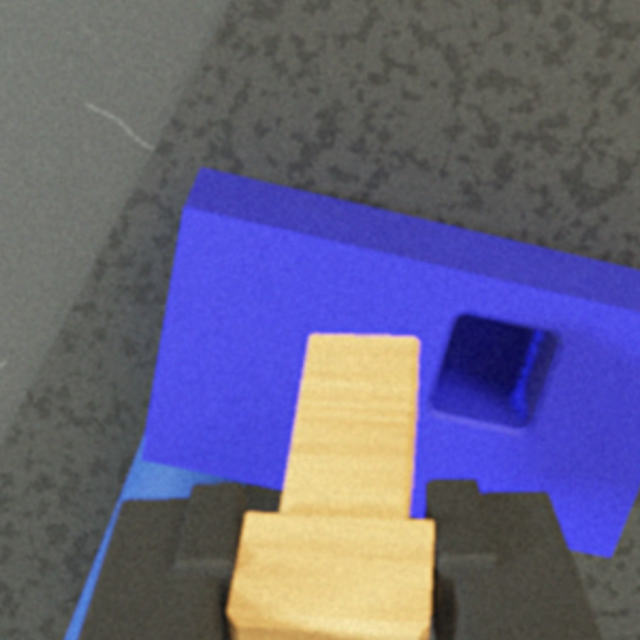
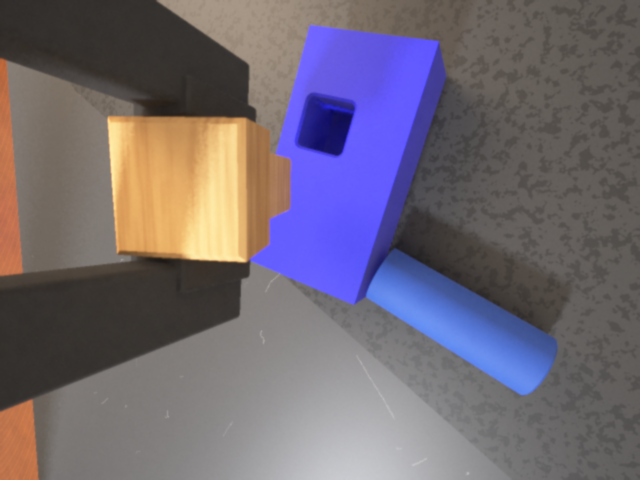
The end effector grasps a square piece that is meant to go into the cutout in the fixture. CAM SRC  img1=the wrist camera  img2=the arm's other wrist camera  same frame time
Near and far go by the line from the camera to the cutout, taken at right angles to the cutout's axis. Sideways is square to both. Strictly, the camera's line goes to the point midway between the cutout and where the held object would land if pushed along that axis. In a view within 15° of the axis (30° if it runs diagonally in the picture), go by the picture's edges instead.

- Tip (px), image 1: [364, 378]
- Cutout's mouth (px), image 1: [494, 374]
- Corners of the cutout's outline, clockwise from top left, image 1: [457, 312], [562, 336], [528, 433], [428, 411]
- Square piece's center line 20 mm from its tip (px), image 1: [353, 476]
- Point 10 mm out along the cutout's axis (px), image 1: [502, 399]
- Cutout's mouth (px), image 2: [324, 124]
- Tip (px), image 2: [265, 183]
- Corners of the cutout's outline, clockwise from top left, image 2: [309, 93], [356, 103], [340, 156], [295, 144]
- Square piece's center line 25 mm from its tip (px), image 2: [237, 185]
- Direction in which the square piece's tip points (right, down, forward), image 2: [0.11, -0.17, 0.98]
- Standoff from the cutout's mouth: 21.5 mm
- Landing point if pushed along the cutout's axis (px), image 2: [298, 189]
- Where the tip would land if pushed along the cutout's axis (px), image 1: [360, 327]
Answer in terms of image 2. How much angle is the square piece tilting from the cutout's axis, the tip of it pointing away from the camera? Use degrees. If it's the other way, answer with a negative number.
18
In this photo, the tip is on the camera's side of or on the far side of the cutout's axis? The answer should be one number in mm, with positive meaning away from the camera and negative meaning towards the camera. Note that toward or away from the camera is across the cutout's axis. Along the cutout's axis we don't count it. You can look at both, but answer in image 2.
0.9
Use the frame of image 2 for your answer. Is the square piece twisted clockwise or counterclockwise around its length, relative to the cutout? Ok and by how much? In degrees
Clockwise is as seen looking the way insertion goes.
14° counterclockwise
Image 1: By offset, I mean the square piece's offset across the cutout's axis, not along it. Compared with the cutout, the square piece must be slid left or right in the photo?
Right
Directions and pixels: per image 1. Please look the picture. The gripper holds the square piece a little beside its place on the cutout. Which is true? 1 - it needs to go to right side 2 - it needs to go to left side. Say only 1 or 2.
1
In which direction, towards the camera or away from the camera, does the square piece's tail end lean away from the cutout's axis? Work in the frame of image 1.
Away
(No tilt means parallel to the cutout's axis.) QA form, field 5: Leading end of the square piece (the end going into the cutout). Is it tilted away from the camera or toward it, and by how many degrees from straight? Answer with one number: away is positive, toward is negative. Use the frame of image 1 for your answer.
-16°
